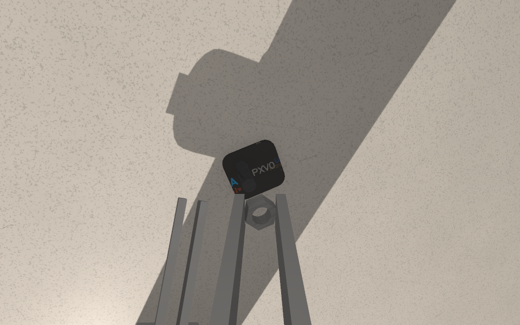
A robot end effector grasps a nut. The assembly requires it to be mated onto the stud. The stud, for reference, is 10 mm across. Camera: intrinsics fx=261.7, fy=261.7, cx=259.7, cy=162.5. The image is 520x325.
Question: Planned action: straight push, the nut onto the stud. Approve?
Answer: Yes. It's lined up and straight, so push it straight on.
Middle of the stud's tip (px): (249,186)
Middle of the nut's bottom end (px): (258,208)
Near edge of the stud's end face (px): (247,180)
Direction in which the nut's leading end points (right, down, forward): [-0.20, -0.34, 0.92]
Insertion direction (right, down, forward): [-0.20, -0.33, 0.92]
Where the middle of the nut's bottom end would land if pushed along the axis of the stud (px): (249,185)
